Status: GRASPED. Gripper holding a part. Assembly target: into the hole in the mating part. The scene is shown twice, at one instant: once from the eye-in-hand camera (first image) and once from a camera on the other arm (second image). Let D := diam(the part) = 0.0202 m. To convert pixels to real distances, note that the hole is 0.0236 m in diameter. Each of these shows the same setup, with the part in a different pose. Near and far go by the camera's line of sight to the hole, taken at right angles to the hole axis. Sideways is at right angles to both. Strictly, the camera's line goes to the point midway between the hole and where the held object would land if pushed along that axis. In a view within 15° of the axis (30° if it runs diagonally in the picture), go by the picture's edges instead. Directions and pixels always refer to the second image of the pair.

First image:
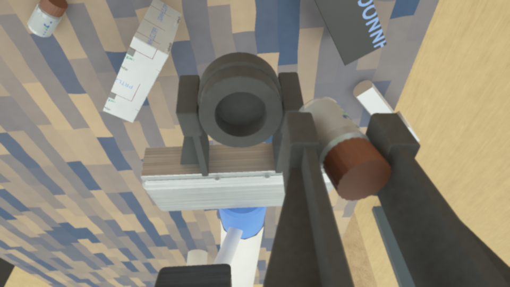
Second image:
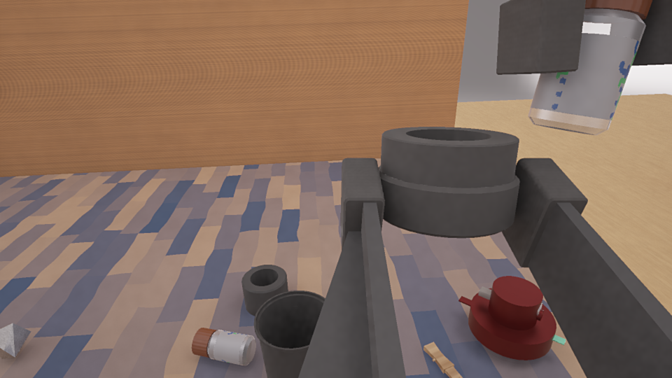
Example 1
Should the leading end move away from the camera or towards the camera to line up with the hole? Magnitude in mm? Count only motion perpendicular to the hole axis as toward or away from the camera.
Towards, 14.2 mm

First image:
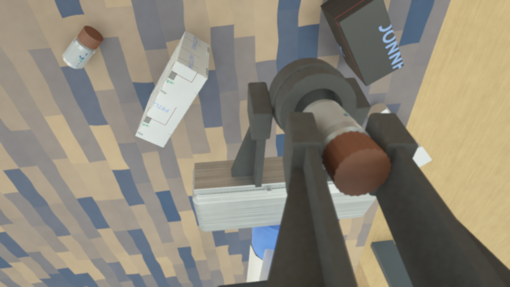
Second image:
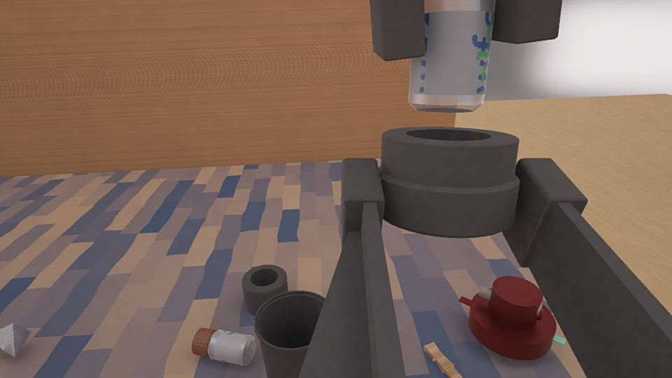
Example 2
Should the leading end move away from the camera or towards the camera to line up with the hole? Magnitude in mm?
Away, 0.5 mm
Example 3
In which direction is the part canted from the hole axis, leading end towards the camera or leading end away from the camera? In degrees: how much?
Away, 0.3°

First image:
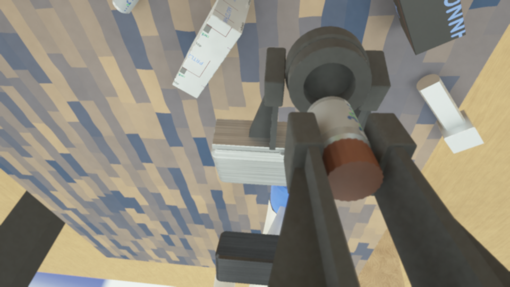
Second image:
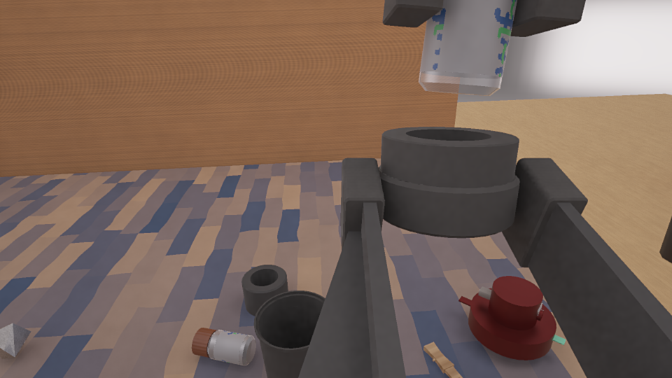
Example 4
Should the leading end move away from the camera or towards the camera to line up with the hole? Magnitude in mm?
Away, 7.2 mm
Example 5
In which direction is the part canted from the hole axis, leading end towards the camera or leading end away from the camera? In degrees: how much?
Towards, 2.6°

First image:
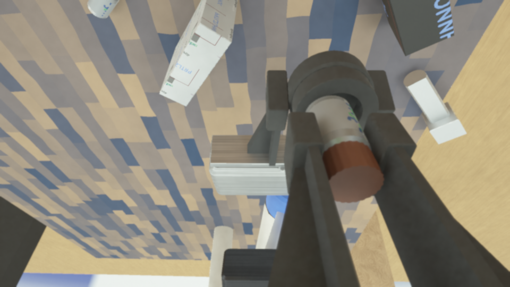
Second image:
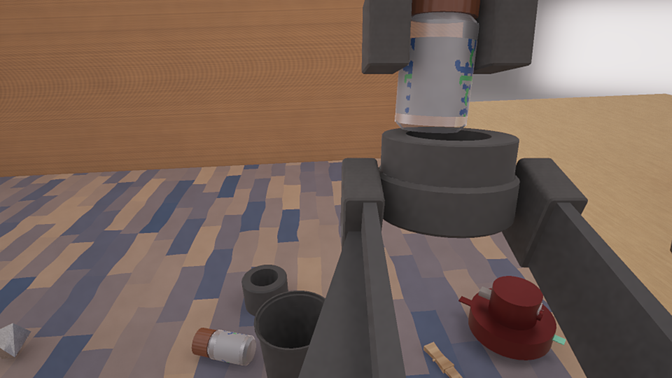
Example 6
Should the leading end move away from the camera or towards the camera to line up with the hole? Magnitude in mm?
Towards, 0.8 mm
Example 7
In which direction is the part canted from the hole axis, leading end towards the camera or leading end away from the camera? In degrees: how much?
Towards, 1.8°

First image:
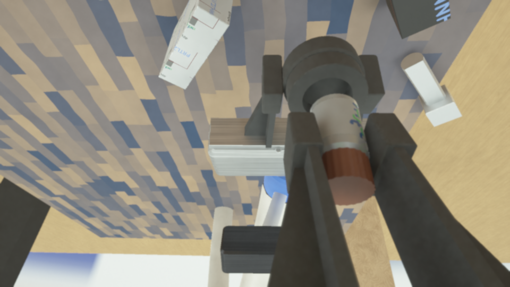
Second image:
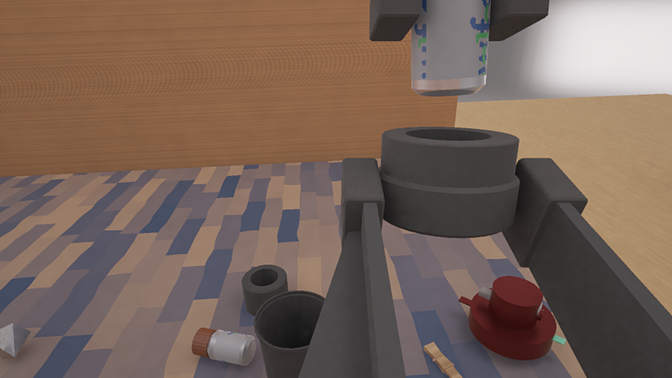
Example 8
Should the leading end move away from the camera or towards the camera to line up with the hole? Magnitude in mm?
Towards, 3.2 mm
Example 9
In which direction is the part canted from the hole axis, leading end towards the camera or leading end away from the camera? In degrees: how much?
Away, 4.3°
